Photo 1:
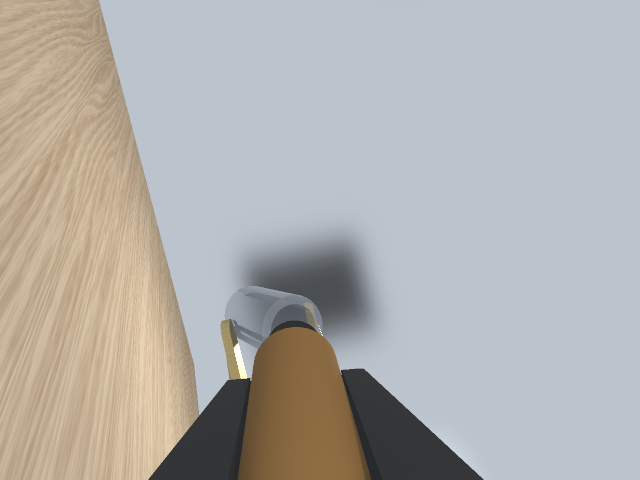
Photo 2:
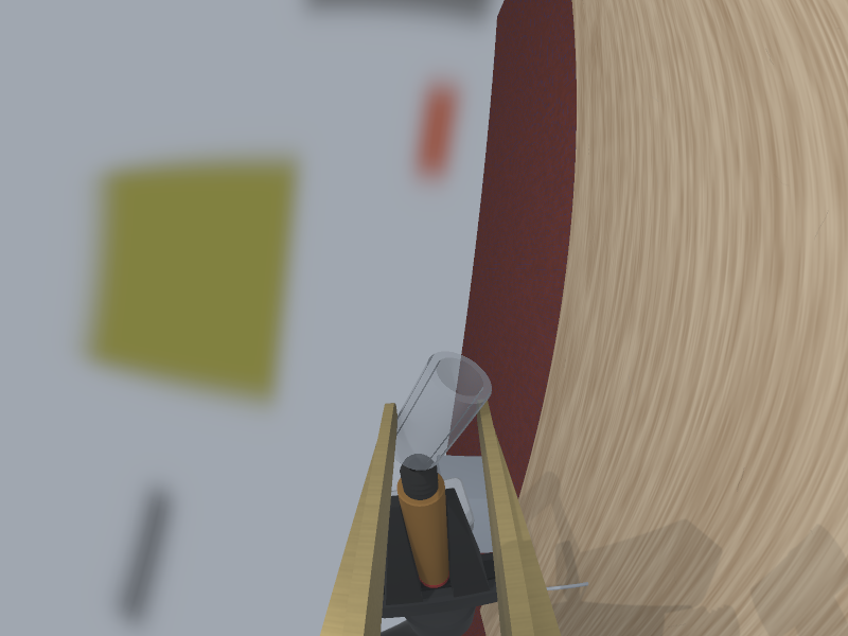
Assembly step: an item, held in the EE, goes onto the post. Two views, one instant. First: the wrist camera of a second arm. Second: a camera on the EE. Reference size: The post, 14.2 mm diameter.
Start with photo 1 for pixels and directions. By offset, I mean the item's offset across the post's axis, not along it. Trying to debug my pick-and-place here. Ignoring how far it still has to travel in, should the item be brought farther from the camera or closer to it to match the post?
Closer

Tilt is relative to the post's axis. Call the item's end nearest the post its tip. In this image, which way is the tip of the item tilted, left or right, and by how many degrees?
Right, 25 degrees

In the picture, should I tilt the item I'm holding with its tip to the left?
Yes

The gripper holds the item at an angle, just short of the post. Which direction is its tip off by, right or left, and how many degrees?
Right, 25 degrees

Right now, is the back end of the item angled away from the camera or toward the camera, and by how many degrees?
Away from the camera, 9 degrees

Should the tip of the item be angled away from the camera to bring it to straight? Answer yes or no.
yes

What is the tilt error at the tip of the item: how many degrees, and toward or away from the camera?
9° toward the camera
